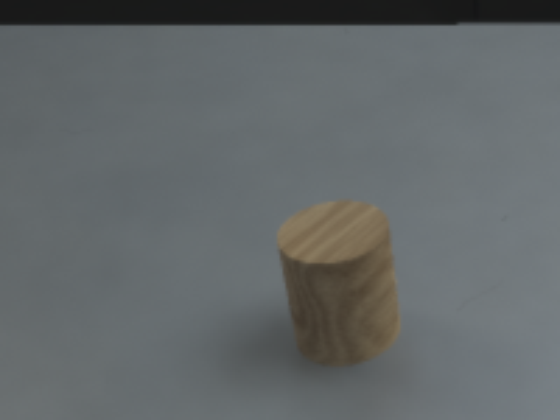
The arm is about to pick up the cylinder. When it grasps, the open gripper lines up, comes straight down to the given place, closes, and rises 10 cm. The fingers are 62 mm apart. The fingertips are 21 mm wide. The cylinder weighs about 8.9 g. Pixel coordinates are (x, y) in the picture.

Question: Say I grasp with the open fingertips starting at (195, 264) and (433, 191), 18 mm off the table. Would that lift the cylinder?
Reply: No
